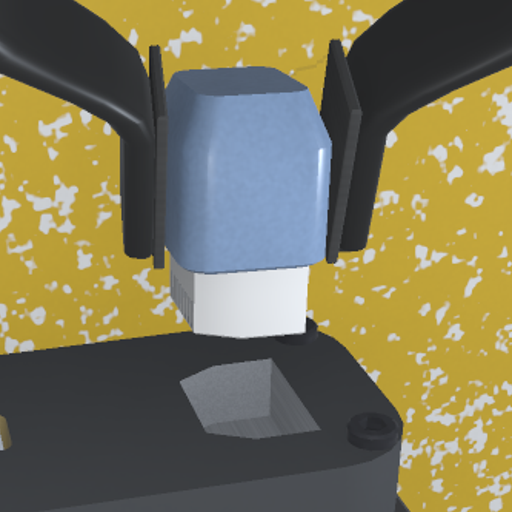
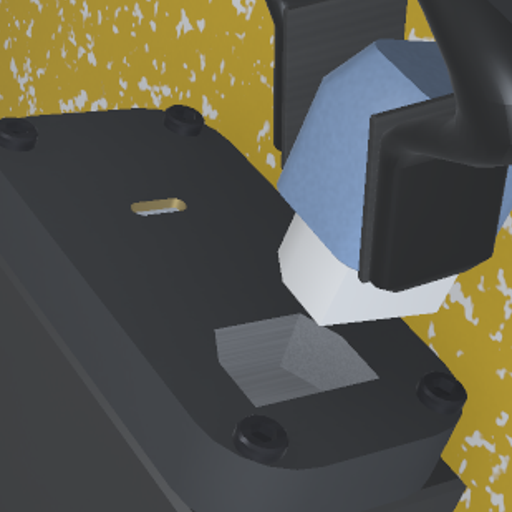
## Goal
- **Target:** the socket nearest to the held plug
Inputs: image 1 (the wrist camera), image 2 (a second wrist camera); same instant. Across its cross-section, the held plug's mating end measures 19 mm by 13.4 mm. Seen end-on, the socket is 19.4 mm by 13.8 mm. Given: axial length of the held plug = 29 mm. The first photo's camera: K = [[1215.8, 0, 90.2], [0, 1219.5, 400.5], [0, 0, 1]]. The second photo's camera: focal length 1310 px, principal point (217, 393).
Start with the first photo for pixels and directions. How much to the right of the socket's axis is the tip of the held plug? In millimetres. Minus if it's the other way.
-1.8
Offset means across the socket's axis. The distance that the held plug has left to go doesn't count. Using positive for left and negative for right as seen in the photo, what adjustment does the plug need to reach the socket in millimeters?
-1.8 mm
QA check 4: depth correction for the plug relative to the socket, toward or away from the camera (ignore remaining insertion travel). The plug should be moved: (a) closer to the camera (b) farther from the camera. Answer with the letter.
a
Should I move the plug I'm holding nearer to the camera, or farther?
I should move it nearer.
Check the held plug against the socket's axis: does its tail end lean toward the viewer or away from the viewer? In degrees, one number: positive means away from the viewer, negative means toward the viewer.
5
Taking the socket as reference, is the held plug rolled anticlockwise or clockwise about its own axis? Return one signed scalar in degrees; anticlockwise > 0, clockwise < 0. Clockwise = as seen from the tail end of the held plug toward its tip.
-1
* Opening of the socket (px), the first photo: (243, 399)
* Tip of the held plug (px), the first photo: (231, 310)
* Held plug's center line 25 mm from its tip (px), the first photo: (237, 116)
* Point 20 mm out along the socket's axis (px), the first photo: (246, 255)
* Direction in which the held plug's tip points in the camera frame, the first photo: [0.02, 0.90, 0.43]
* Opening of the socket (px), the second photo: (288, 355)
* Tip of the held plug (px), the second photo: (348, 284)
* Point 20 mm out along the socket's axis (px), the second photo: (340, 222)
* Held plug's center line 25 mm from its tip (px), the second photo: (438, 107)
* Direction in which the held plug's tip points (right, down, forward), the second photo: [-0.34, 0.72, 0.60]
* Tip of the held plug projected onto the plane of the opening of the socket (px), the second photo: (322, 347)
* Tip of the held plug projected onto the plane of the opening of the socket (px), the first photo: (230, 379)
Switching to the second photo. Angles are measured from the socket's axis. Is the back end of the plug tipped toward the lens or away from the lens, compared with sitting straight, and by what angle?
Away from the lens, 2°
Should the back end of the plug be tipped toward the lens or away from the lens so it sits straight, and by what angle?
Toward the lens, 2°
